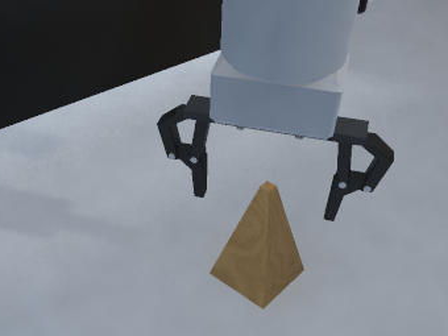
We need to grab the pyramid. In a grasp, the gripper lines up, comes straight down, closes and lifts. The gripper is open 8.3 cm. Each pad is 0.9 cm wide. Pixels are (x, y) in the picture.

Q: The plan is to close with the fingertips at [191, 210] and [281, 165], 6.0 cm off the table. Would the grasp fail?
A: Yes.
